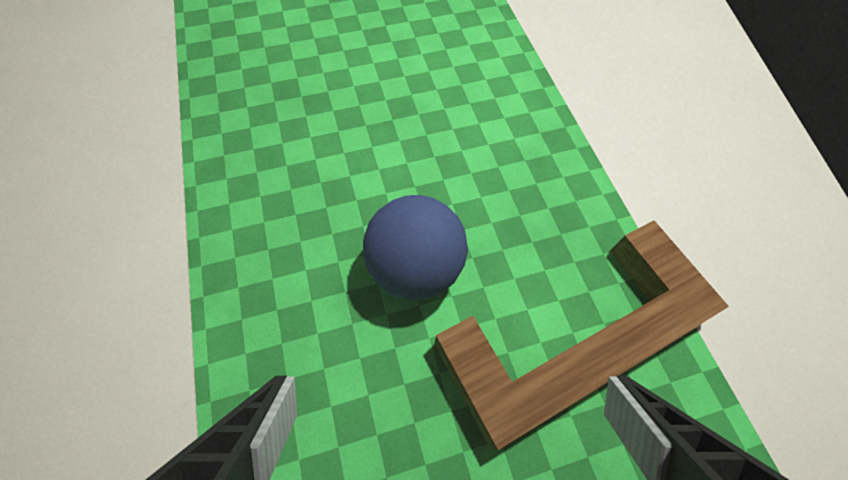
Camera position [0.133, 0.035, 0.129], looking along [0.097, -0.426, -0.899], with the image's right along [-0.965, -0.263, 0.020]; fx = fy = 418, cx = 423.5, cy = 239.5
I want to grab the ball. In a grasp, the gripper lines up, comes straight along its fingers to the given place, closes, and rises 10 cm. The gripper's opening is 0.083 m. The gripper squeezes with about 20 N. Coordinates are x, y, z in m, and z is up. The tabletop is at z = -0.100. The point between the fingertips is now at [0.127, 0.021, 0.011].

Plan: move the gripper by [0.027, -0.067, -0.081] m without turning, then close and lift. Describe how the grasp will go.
It's held firmly, and lifts cleanly.
